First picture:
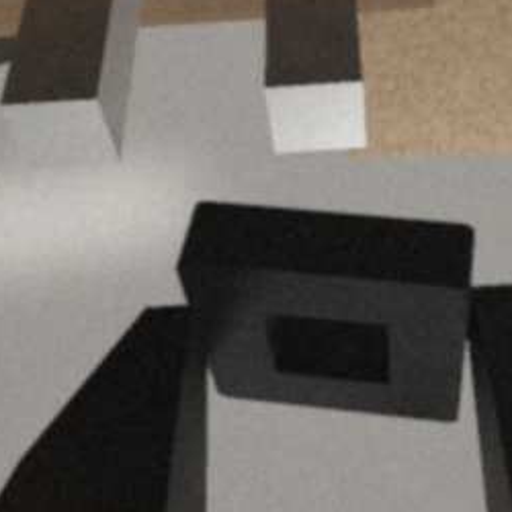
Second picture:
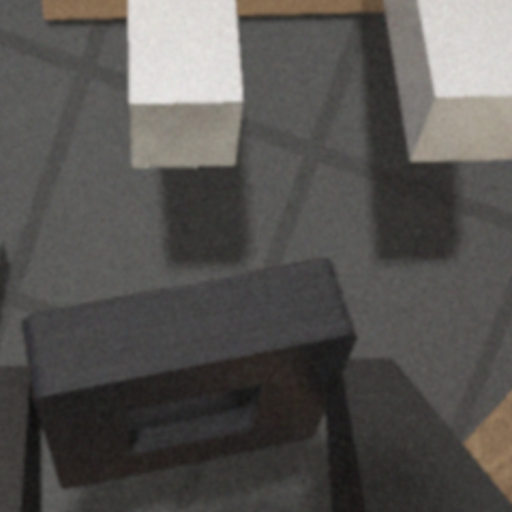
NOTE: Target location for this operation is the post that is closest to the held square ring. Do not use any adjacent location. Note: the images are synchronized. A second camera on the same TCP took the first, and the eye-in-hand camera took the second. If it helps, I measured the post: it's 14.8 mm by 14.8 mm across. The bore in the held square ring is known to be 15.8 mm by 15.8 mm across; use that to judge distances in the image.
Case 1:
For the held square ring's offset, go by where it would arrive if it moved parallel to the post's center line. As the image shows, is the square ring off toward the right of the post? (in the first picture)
Yes
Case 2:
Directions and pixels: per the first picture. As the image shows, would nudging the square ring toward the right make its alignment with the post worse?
Yes
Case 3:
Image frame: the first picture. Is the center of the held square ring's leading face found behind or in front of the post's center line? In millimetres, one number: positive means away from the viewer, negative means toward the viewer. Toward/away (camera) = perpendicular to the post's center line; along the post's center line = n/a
0
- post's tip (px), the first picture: [317, 118]
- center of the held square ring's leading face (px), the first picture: [339, 288]
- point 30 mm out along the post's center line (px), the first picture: [322, 279]
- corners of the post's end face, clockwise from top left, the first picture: [264, 88], [362, 81], [365, 146], [275, 152]
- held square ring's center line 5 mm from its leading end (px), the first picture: [334, 319]
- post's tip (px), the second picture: [184, 135]
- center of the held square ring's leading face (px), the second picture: [175, 348]
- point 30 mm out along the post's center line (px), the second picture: [193, 334]
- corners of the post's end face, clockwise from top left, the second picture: [129, 103], [242, 101], [234, 165], [132, 167]
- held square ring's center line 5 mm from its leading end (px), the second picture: [184, 385]
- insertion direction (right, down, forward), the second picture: [-0.02, -0.89, 0.45]
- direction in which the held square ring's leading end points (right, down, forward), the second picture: [-0.20, -0.88, 0.44]
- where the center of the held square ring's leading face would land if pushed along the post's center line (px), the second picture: [168, 137]
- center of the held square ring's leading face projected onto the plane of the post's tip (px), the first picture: [331, 117]
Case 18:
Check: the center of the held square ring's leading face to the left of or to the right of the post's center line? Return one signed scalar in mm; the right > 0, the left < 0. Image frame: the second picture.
-2
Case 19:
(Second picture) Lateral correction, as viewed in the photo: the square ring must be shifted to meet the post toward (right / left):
Right
